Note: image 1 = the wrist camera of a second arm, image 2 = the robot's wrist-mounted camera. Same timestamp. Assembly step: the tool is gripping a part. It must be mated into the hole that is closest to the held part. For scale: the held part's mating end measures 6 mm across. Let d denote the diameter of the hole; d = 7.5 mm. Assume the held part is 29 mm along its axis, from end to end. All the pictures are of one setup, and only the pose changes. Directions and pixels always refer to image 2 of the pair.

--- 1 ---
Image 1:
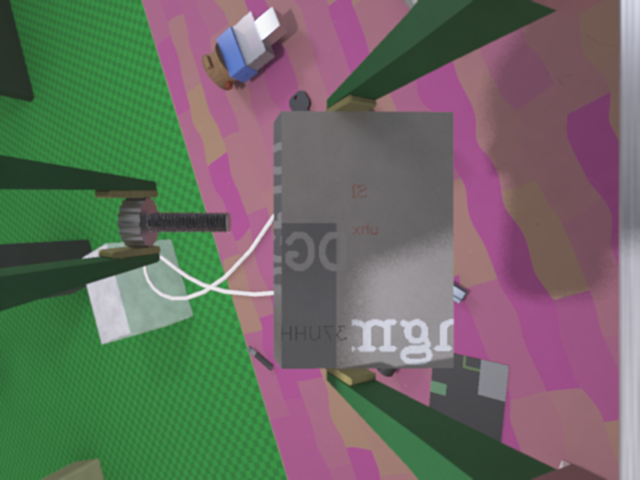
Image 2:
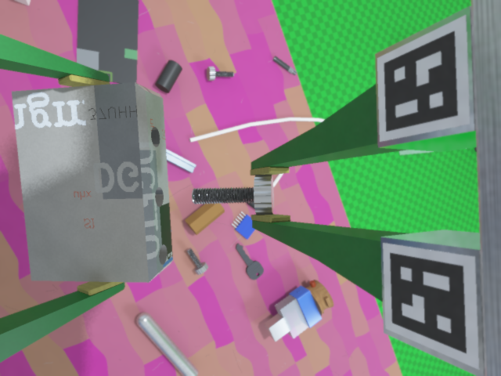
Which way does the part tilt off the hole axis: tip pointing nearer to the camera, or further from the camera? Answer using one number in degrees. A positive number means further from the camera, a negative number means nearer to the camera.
0
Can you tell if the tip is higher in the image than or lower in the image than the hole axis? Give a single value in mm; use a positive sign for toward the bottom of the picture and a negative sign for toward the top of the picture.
0.0
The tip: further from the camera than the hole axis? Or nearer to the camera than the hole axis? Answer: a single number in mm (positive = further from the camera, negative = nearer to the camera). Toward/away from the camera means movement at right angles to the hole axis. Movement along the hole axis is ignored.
0.0
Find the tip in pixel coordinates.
(194, 196)
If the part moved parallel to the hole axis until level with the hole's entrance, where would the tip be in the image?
(159, 196)
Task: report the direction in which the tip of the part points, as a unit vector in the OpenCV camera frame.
[-0.99, 0.02, 0.13]

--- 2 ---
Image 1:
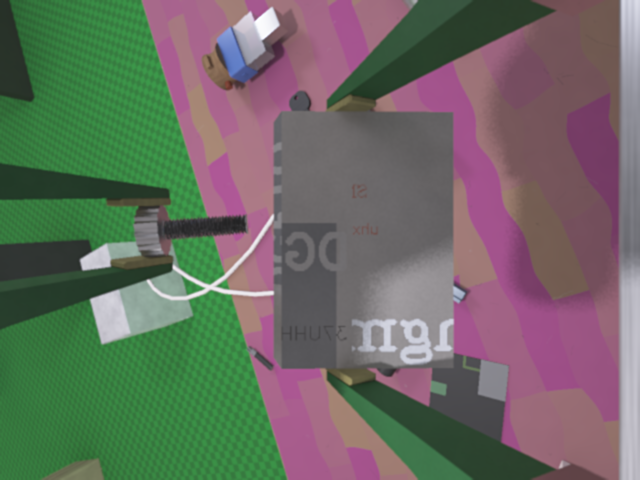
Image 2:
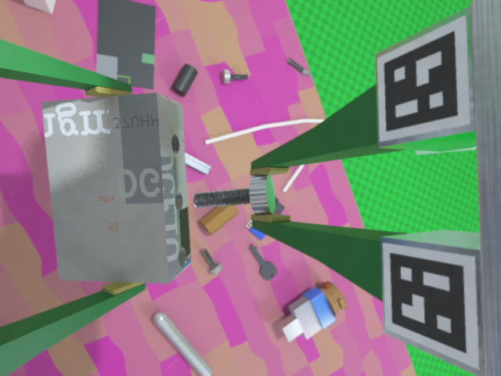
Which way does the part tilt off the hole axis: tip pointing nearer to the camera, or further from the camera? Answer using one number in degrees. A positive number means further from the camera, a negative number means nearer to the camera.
6
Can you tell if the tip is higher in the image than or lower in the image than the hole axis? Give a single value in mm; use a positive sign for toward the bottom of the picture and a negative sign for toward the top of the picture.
-0.2
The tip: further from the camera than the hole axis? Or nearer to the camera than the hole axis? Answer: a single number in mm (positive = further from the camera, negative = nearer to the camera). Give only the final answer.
-1.9
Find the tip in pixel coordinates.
(196, 200)
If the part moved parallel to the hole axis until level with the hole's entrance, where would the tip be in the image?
(177, 200)
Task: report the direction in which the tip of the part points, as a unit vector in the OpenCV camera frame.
[-0.96, 0.09, 0.27]
